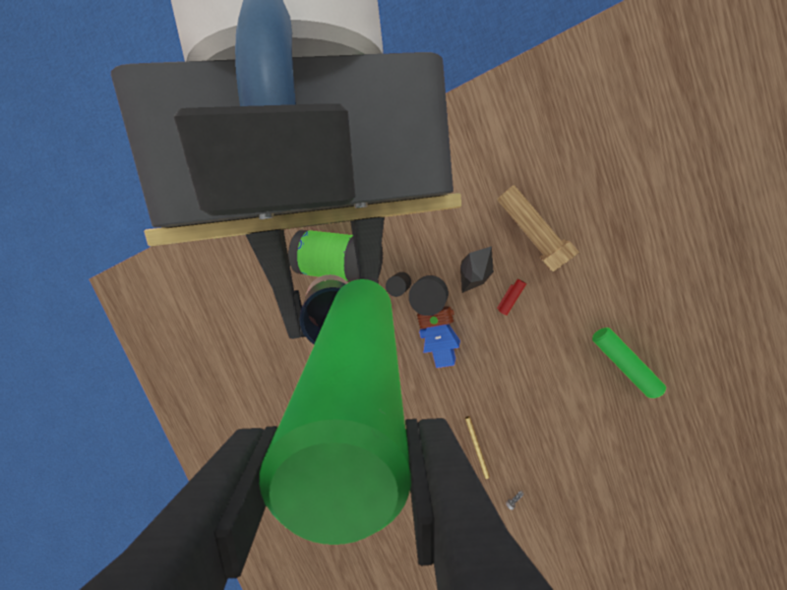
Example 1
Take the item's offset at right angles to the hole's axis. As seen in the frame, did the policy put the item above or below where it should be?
Above

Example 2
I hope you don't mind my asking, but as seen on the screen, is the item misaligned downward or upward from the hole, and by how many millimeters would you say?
Upward, 5.5 mm

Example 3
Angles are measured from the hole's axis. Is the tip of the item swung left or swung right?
It's swung right.

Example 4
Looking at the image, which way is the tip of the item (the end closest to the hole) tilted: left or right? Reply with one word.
right

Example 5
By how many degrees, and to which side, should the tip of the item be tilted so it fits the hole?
9° to the left

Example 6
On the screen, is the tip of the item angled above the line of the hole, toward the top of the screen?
Yes

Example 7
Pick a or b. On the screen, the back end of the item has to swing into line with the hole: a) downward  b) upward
b

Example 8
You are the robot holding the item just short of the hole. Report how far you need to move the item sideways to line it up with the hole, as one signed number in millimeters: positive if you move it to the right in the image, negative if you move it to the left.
-11.1 mm
